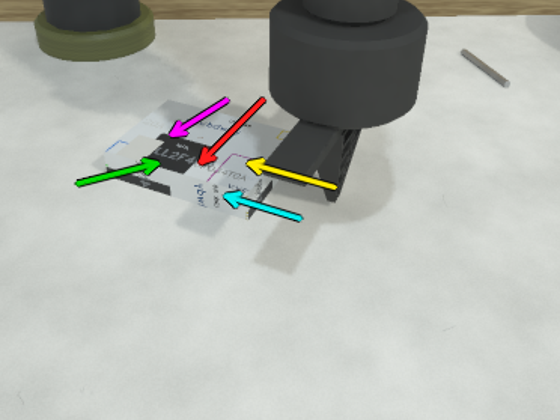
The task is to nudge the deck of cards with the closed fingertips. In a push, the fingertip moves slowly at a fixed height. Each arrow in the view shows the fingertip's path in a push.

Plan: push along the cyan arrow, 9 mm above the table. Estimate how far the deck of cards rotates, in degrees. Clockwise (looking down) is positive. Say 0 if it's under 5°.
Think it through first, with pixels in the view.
The push goes from (299, 218) to (226, 196).
In the view, it goes mostly left.
The center of mass is at (204, 154).
The push's line passes below the center of mass.
Pushing left, below the center of mass, turns it clockwise.
Answer: 8
